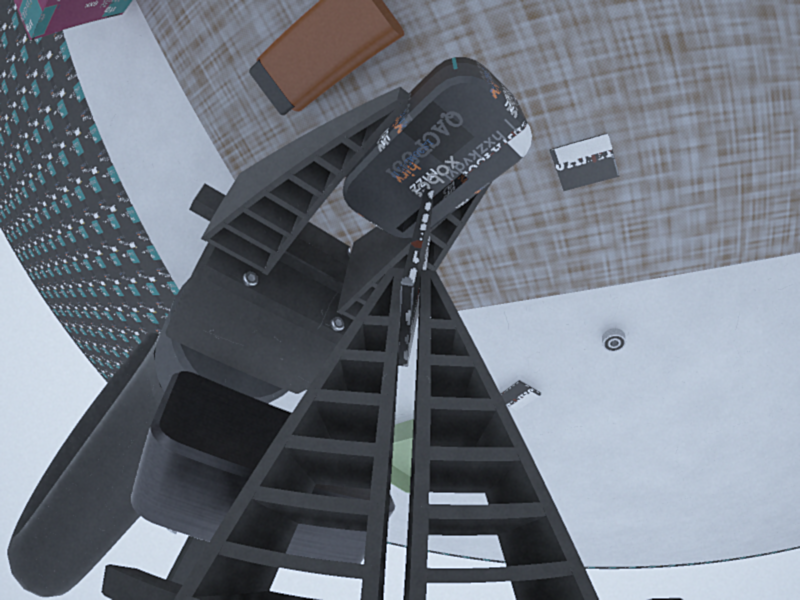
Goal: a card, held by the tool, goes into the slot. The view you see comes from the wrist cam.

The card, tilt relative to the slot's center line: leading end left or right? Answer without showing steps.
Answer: right
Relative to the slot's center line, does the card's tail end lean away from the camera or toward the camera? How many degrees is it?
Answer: 6° toward
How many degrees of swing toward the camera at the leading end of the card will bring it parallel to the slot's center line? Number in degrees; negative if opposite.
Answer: 6
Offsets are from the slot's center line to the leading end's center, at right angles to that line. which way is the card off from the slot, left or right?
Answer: left
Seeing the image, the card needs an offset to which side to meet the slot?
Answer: The right
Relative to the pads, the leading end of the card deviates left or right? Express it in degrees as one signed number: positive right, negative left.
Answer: 6
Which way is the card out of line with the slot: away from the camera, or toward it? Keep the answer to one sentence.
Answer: It is out of line away from the camera.
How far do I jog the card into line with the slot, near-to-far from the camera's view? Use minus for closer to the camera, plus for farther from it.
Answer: -2.9 mm
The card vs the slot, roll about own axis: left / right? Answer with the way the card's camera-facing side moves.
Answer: left
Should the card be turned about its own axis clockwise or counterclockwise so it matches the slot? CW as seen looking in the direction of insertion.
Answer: clockwise
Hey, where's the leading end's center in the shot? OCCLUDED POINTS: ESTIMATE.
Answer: (425, 230)
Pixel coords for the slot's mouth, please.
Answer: (430, 204)
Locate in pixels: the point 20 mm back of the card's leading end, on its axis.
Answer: (414, 286)
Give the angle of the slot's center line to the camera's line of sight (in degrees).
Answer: 37
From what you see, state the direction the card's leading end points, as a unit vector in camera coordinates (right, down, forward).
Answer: [0.16, -0.71, 0.68]
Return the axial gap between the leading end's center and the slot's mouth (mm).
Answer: 6.8
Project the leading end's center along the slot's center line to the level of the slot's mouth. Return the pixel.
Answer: (426, 213)
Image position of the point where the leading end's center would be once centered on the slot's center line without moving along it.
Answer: (430, 221)
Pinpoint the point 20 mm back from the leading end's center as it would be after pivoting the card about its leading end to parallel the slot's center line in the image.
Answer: (424, 293)
